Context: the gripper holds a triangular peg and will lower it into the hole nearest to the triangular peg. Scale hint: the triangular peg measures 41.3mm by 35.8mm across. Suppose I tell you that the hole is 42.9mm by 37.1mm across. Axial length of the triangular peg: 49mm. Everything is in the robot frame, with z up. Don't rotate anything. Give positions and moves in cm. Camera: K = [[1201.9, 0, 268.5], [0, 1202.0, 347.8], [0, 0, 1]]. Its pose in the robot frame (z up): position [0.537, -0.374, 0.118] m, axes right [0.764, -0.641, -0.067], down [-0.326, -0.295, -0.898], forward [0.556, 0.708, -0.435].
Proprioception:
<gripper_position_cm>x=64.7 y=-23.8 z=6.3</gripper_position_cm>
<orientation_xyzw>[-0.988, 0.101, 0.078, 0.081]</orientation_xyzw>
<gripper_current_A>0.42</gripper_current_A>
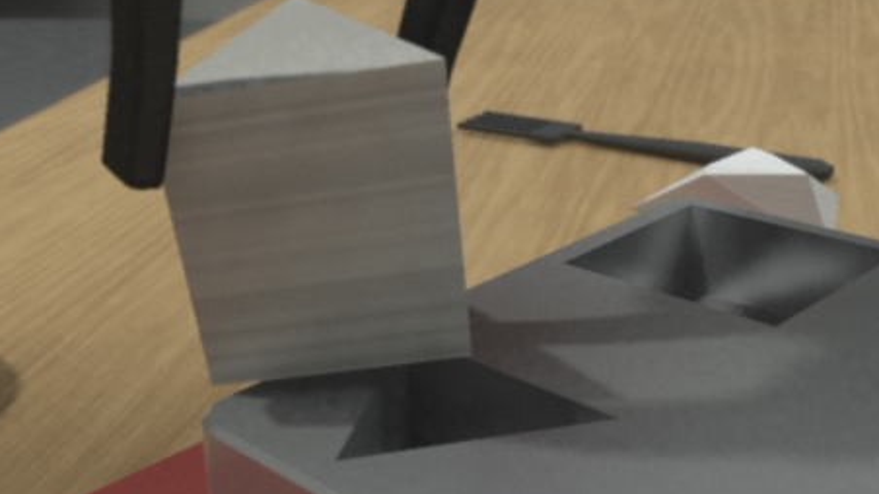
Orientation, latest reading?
[-0.988, 0.101, 0.078, 0.081]
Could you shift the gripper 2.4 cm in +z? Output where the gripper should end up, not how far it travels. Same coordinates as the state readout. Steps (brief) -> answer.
Now at x=64.7 y=-23.8 z=6.3
Move by x=0.0 y=0.0 z=2.4
x: 64.7 + 0.0 = 64.7
y: -23.8 + 0.0 = -23.8
z: 6.3 + 2.4 = 8.7
Final answer: x=64.7 y=-23.8 z=8.7
